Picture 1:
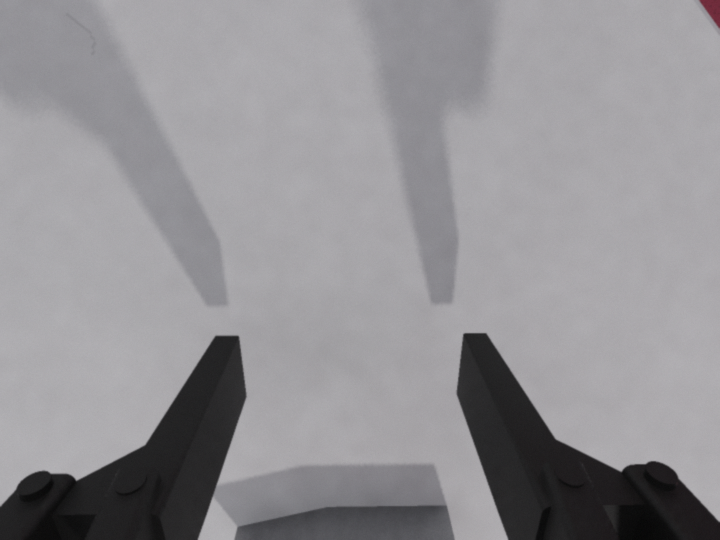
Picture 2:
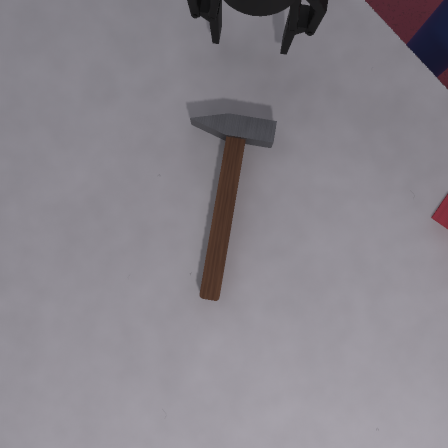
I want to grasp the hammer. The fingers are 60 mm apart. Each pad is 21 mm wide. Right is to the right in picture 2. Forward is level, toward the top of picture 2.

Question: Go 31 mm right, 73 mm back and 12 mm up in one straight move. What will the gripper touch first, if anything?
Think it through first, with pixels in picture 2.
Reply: Path of the gripper's tip: (251, 38) to (285, 107)
Height above the table: 18 mm to 30 mm
Nothing is in the way.
Answer: Nothing
